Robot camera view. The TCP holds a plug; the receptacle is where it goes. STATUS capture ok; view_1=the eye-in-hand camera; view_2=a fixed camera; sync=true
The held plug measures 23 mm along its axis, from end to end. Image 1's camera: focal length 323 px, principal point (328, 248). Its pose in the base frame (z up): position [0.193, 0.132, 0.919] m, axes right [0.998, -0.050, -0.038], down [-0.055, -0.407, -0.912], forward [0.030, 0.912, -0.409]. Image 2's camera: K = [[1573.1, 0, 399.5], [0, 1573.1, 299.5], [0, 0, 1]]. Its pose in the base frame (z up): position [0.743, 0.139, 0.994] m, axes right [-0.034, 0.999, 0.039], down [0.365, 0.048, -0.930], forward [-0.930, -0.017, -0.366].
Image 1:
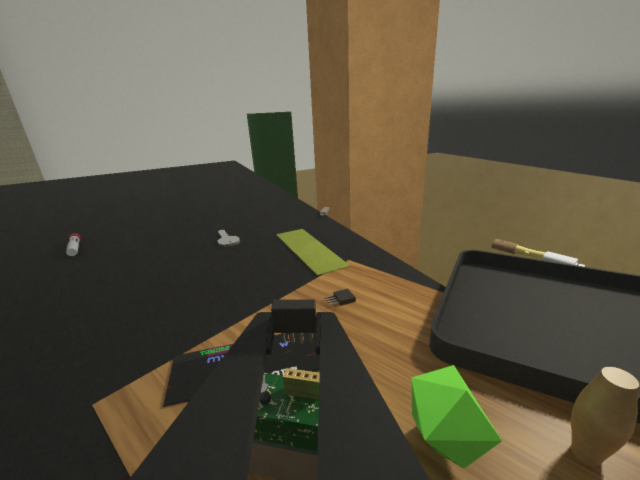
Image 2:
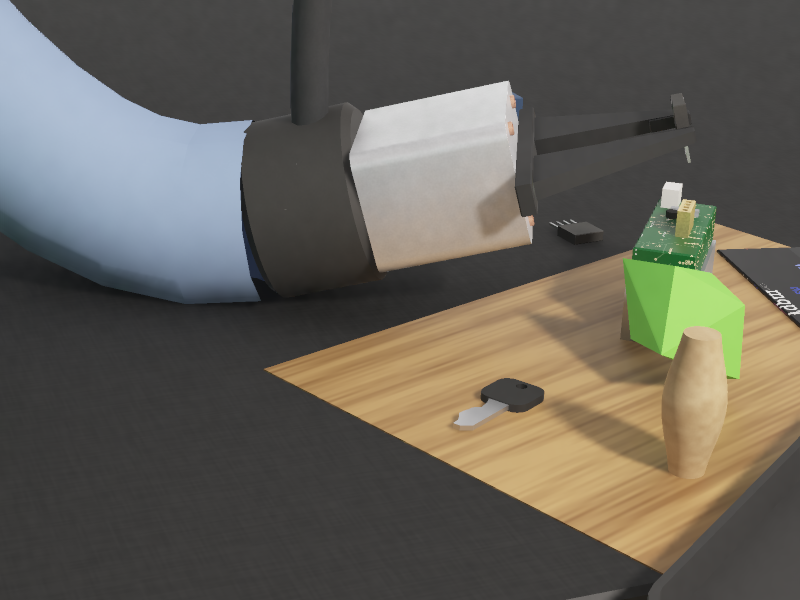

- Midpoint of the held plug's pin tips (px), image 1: (297, 342)
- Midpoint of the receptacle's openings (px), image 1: (302, 374)
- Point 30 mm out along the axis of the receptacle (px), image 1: (296, 315)
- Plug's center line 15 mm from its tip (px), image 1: (295, 318)
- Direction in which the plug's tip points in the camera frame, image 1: [0.00, 0.77, 0.64]
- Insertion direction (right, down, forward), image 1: [0.04, 0.91, 0.41]
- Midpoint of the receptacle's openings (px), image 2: (686, 205)
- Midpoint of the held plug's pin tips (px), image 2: (687, 157)
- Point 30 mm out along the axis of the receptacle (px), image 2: (695, 127)
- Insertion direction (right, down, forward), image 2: [-0.04, 0.93, 0.37]
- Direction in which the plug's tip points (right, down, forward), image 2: [0.23, 0.90, 0.37]
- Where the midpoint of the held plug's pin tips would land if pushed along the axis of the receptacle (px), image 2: (682, 205)
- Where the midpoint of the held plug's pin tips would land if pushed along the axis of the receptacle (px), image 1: (301, 377)

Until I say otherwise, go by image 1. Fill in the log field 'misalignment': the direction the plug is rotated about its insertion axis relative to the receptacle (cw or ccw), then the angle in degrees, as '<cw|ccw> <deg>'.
ccw 13

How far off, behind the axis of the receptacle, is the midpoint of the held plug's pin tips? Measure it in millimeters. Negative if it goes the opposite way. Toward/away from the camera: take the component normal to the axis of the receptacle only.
-1.4

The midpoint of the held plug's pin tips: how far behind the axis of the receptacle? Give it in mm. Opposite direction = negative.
-1.4

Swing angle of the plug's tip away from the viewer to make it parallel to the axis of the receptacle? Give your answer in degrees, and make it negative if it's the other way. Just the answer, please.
-16

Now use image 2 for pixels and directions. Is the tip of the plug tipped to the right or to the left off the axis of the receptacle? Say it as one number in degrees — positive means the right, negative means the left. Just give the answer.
15
